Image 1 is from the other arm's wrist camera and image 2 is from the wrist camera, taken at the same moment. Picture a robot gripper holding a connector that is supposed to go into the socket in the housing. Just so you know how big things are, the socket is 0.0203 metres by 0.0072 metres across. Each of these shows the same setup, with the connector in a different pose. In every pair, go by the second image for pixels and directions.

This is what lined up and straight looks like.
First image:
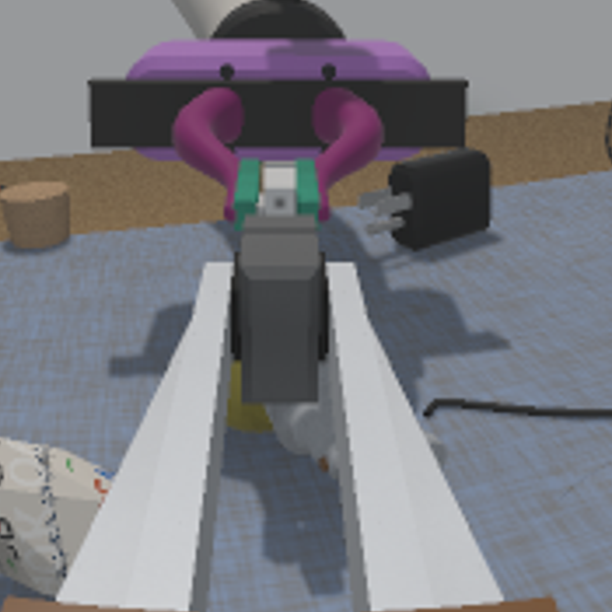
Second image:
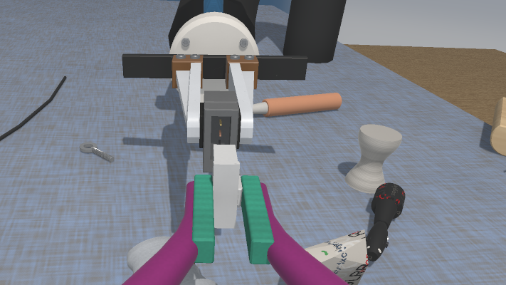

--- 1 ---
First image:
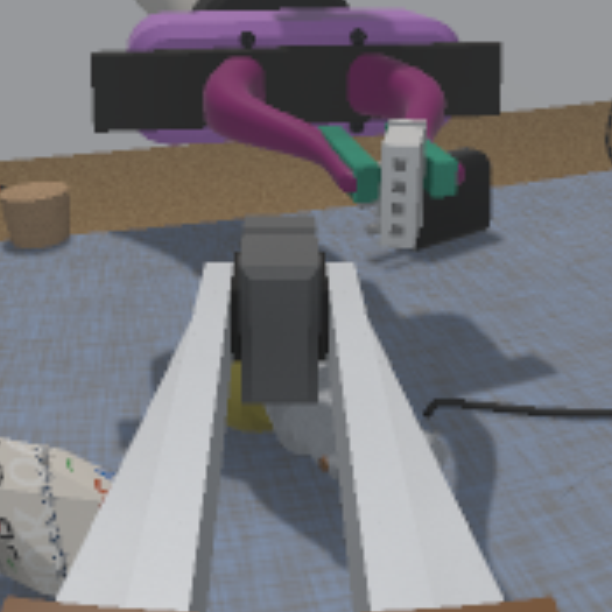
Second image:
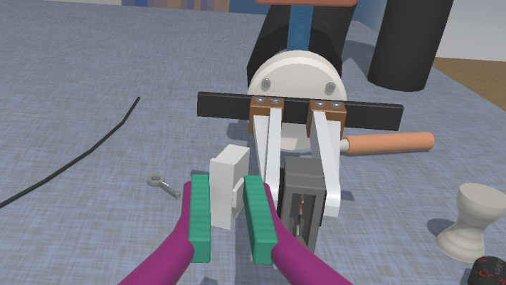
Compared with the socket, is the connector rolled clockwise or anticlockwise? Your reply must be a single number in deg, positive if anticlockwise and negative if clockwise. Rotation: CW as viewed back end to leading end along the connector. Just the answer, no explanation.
0.0
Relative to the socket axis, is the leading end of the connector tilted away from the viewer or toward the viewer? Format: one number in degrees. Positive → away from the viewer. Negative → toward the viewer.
+1.0
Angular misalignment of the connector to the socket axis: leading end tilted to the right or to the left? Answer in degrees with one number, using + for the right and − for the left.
+13.4
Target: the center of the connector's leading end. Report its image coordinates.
[237, 174]
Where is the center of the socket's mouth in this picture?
[300, 220]
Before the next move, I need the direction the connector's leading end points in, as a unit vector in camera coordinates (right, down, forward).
[0.42, -0.41, 0.81]

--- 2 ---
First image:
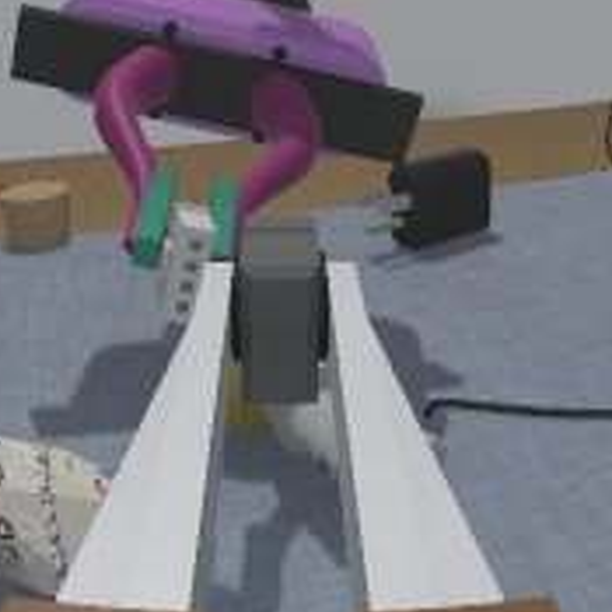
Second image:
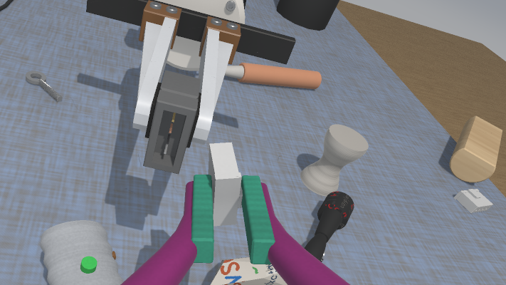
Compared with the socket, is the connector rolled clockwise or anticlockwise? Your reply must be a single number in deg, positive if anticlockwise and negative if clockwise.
+13.7
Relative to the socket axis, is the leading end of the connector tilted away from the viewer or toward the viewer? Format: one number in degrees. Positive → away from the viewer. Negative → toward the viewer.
-8.6
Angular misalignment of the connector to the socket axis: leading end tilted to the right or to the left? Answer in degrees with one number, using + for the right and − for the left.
-9.9
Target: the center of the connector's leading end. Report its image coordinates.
[218, 165]
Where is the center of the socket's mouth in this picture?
[168, 140]
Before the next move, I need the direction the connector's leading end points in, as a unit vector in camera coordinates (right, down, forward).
[-0.09, -0.73, 0.68]

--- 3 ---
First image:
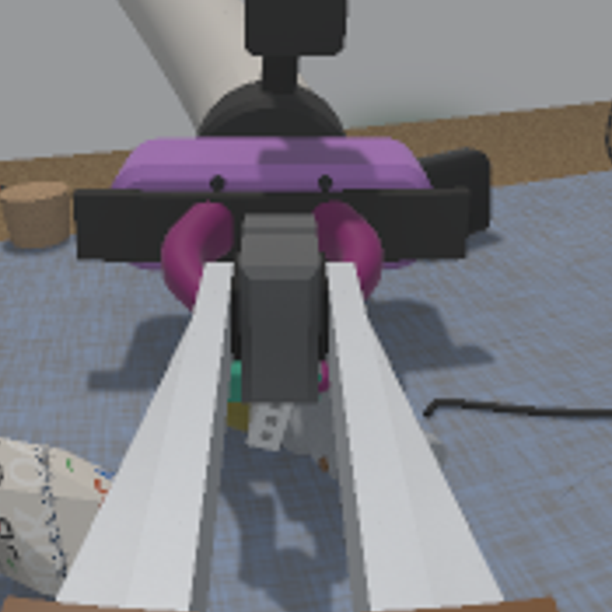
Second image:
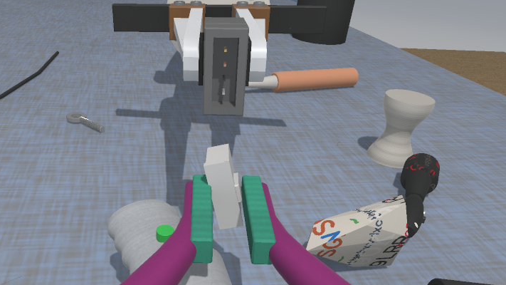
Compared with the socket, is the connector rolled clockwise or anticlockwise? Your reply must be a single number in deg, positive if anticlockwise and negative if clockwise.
+14.2
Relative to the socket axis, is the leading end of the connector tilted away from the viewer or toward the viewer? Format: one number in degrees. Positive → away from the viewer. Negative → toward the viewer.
+1.9
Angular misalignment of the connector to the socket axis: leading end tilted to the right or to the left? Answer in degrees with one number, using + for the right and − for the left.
+2.0
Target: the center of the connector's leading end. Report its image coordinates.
[224, 173]
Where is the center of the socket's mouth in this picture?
[224, 74]
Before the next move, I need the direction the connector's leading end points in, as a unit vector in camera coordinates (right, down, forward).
[0.08, -0.44, 0.90]

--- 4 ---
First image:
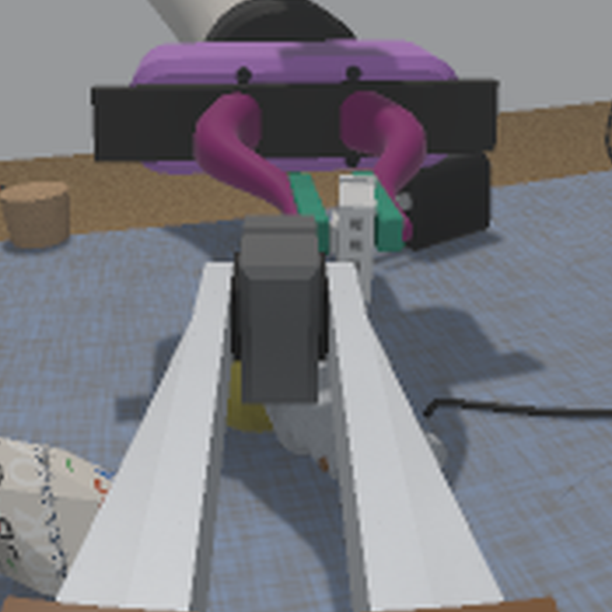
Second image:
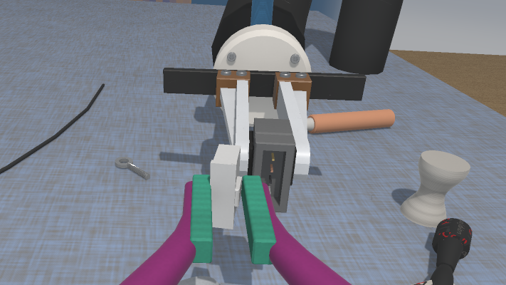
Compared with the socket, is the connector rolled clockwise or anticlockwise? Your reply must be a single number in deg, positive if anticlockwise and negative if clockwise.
+0.7
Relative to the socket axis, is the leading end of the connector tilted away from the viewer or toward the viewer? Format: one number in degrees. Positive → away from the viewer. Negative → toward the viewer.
+0.6
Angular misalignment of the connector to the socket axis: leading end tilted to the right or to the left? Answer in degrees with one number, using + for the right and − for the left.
+5.0
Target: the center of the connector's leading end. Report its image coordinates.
[228, 173]
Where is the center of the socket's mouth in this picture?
[271, 179]
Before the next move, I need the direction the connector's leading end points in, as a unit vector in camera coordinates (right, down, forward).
[0.20, -0.46, 0.87]

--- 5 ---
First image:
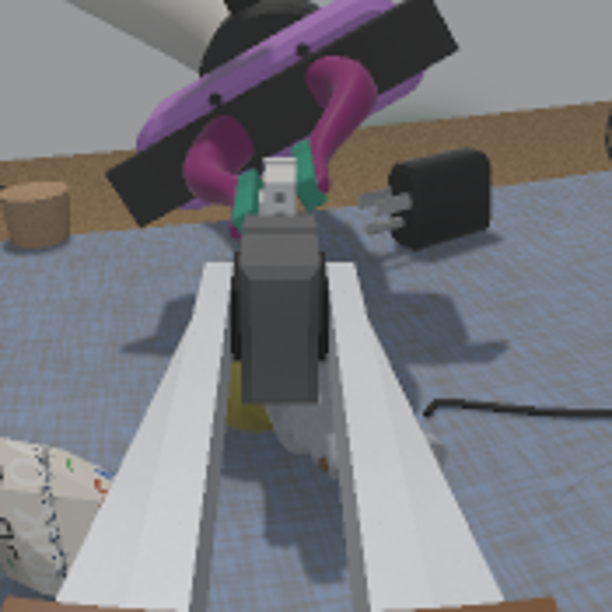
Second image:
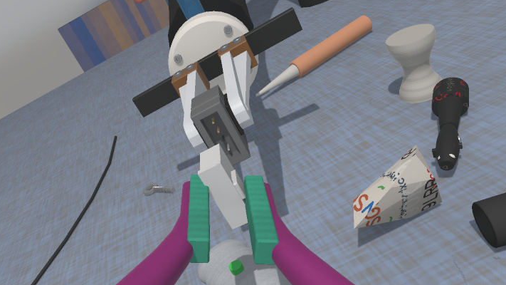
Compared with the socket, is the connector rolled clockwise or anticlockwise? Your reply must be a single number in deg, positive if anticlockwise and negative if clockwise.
0.0
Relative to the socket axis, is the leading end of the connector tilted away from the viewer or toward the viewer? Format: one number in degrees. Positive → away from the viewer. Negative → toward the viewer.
0.0
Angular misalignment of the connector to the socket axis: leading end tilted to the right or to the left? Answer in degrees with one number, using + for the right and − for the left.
0.0
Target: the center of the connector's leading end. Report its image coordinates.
[224, 172]
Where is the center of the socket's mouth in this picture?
[221, 137]
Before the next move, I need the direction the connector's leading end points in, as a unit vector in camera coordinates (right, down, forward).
[0.03, -0.47, 0.88]
